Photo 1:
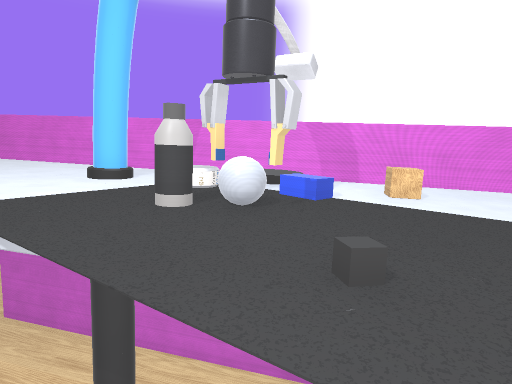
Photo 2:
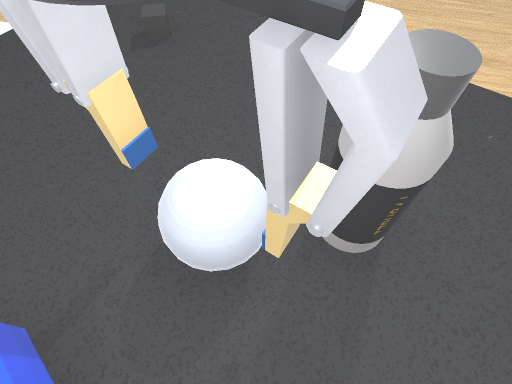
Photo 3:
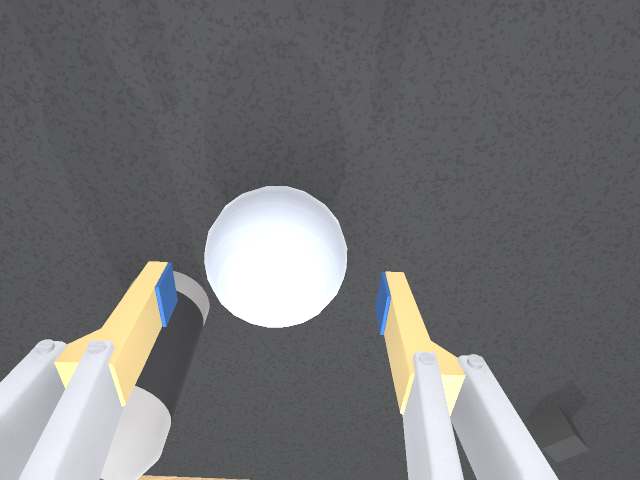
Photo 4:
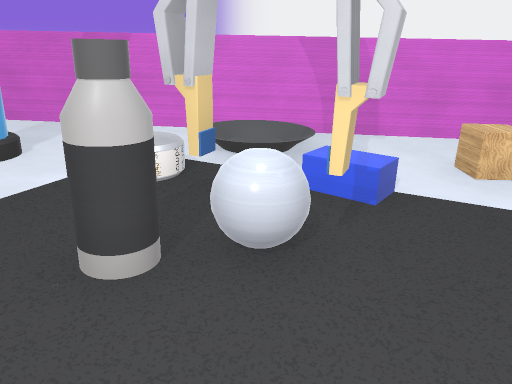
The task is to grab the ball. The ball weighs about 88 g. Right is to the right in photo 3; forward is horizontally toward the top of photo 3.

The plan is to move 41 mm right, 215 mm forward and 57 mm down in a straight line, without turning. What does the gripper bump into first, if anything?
The block
